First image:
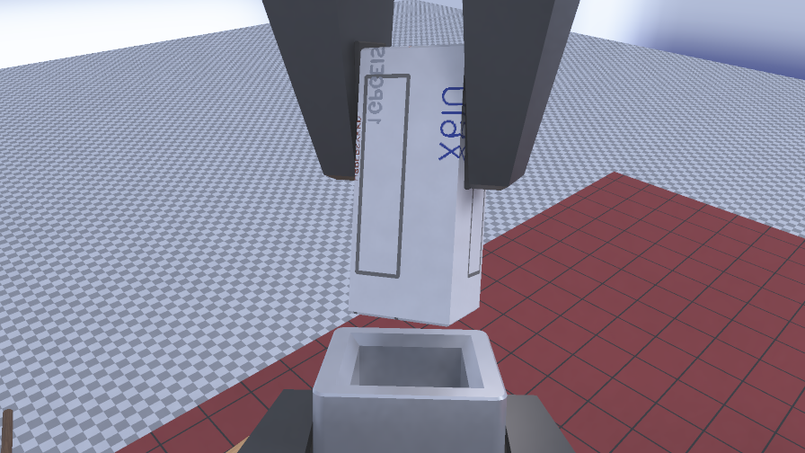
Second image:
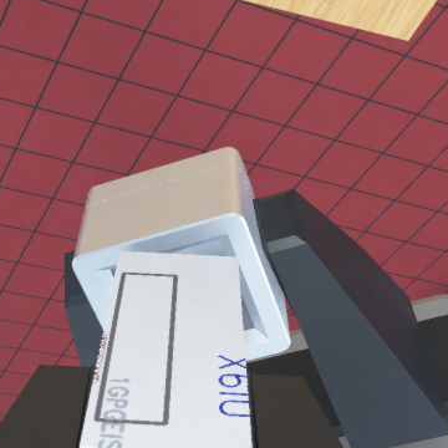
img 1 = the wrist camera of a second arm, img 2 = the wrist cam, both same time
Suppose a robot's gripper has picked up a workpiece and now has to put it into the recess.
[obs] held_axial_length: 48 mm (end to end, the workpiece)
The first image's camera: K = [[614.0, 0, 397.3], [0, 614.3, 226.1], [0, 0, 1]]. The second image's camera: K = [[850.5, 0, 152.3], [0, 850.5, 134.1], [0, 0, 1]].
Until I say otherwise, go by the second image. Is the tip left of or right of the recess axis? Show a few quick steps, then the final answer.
Tip at (176, 304), recess at (183, 306)
Gap along the axis ≈ 6.9 mm
Pushed straight in, it lands at (177, 279)
Its miss has a component of 6.4 px left
Scale that way ≈ 5.69 px/mm
Offset = 6.4 / 5.69 = 1.1 mm
=> left
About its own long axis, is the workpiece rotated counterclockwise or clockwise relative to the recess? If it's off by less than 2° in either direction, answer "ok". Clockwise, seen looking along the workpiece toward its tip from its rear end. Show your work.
Across its tip, its midline runs from (122, 301) to (231, 307)
Matched to the recess, that would run from (125, 318) to (228, 289)
So it's rolled about 21° clockwise
=> clockwise
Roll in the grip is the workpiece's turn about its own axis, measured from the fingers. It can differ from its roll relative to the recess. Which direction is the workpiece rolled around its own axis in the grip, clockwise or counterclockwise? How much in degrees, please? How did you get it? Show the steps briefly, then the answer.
Across its tip, its midline runs from (122, 301) to (231, 307)
Square in the fingers, that would run from (122, 301) to (231, 306)
So it's rolled about 0°
=> 0°
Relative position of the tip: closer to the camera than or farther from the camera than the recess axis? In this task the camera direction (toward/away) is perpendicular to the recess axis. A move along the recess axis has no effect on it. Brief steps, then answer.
The second image: tip at (176, 304), recess at (183, 306)
The first image: tip at (416, 311), recess at (410, 357)
Let g be the gap along the axis, d the offset away from the second image's camera, and s the offset to the right in the second image
s ≈ -1.1 mm
In the second image it looks -0.3 mm out along the axis: 0.62 g + 0.78 d = -0.3
In the first image it looks 8.6 mm out along the axis: 0.92 g - 0.36 d - 0.14 s = 8.6
Solving: g = 6.9 mm, d = -5.9 mm
=> closer
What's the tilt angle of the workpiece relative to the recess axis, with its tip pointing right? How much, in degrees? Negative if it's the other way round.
+1
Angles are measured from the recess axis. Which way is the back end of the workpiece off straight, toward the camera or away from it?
Toward the camera, by 7°.
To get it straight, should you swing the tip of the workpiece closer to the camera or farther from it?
closer
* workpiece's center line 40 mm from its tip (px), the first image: (428, 99)
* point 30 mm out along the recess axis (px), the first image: (412, 194)
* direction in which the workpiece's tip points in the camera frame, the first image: [-0.05, 1.00, 0.06]
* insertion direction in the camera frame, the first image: [-0.01, 0.98, 0.18]
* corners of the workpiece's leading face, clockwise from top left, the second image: (122, 252), (234, 258), (228, 353), (121, 347)
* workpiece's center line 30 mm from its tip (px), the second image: (169, 421)
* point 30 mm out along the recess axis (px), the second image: (179, 436)
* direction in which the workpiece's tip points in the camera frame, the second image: [0.06, -0.34, 0.94]
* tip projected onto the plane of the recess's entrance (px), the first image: (415, 345)
